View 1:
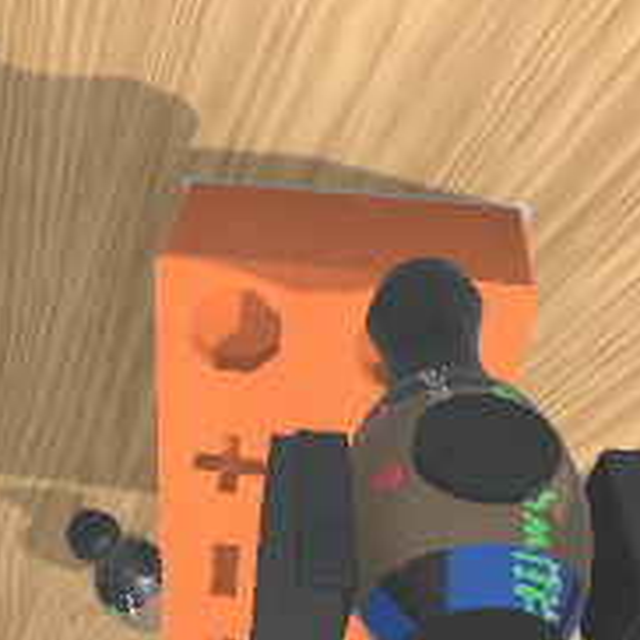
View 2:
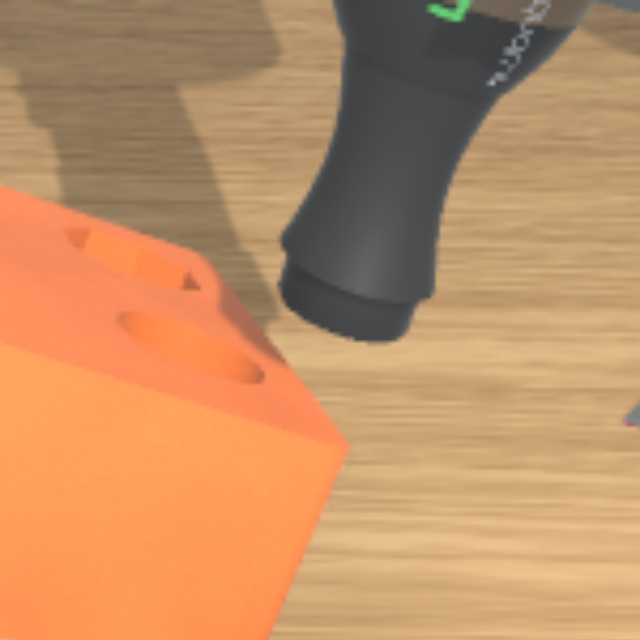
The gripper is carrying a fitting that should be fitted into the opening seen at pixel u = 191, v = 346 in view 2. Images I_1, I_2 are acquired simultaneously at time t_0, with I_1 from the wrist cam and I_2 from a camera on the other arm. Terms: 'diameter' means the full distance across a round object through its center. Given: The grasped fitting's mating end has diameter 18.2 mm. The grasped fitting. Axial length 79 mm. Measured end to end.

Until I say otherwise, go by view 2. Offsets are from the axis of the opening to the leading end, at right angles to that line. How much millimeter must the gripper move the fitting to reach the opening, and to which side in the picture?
16.5 mm to the left
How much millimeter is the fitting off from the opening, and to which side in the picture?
16.5 mm to the right
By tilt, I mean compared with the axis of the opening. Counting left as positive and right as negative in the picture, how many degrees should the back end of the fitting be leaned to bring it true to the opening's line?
-4°
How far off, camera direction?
6.1 mm too far from the camera.
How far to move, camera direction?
6.1 mm toward the camera.
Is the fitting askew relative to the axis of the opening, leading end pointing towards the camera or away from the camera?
away
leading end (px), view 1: [420, 297]
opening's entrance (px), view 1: [403, 348]
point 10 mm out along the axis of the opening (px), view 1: [403, 374]
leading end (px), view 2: [342, 310]
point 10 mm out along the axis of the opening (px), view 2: [219, 273]
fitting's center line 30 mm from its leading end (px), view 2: [416, 83]
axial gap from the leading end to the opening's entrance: 10.6 mm
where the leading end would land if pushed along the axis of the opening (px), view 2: [311, 386]
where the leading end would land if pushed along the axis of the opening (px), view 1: [420, 270]
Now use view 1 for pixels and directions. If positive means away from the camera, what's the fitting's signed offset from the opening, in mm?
-17.3 mm
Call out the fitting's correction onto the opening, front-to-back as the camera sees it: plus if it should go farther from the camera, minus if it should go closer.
+17.3 mm
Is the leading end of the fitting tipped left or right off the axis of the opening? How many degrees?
left, 6°
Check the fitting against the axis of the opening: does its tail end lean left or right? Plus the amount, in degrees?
right, 6°
